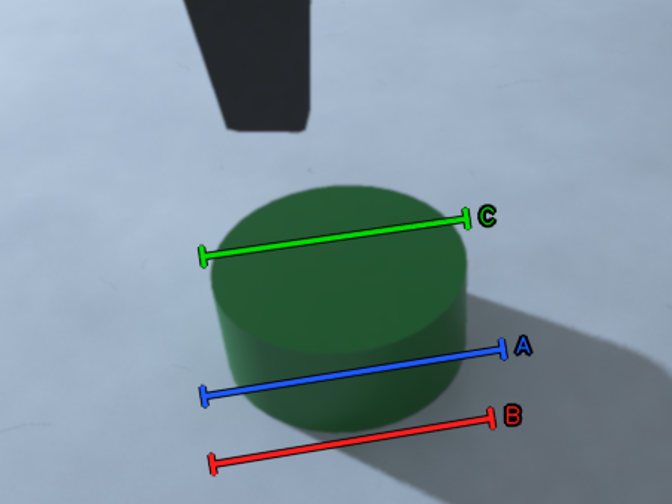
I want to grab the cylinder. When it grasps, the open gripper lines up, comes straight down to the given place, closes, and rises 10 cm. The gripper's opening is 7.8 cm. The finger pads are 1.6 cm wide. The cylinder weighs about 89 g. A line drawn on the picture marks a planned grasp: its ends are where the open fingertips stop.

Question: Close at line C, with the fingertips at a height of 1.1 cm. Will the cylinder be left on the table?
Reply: Yes.
